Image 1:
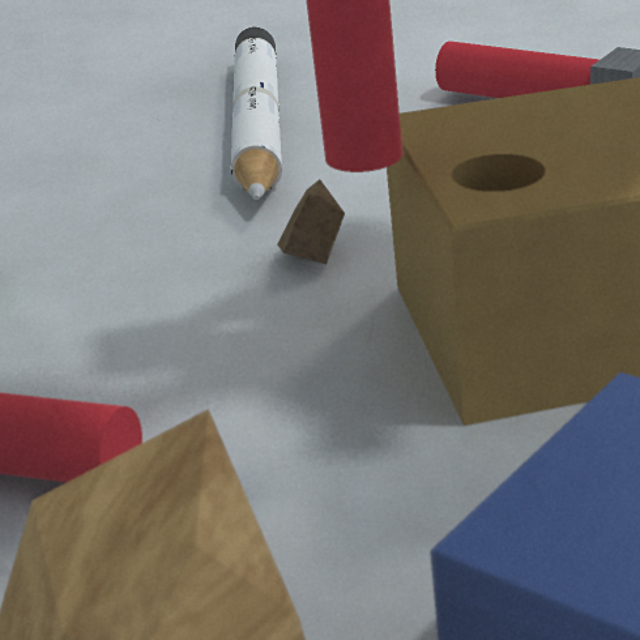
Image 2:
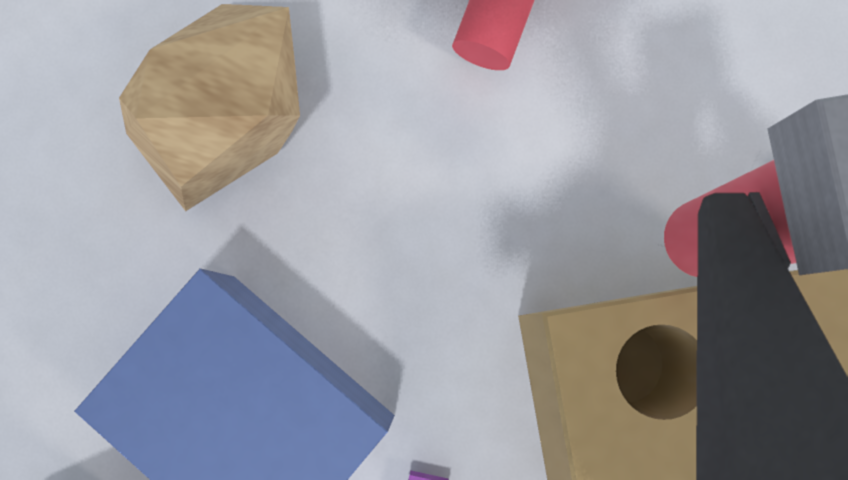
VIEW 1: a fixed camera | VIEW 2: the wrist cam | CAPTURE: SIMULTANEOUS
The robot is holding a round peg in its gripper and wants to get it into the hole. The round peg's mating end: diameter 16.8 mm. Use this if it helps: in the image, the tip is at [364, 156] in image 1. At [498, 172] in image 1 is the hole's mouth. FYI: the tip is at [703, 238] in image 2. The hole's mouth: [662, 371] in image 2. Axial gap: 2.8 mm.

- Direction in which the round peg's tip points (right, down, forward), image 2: [0.01, 0.10, 0.99]
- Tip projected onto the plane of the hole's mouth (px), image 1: [365, 168]
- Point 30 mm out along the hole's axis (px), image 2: [715, 383]
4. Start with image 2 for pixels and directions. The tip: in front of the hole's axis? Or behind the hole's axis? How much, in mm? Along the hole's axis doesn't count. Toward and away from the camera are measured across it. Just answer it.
10.6 mm behind
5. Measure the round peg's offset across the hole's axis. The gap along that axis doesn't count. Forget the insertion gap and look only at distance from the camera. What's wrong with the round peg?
Too far from the camera.
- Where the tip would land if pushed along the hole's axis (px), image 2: [698, 239]
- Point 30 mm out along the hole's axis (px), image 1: [492, 32]
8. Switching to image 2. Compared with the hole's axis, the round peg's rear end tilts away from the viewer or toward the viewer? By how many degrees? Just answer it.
1° toward
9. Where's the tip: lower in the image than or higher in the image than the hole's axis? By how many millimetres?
27.4 mm higher
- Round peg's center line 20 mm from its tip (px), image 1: [354, 66]
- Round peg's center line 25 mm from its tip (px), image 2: [751, 222]
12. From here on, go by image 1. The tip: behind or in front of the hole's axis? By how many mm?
7.4 mm behind
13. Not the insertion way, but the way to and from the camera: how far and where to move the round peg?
7.4 mm closer to the camera
